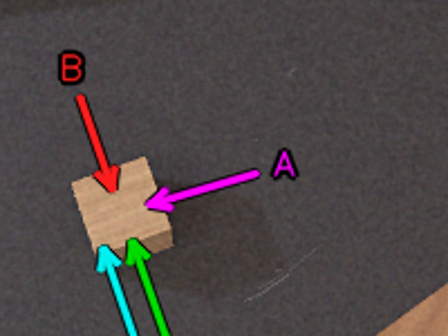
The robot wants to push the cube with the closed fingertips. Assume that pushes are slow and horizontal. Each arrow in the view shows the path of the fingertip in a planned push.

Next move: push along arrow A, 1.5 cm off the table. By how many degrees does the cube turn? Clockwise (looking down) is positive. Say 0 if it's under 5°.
0
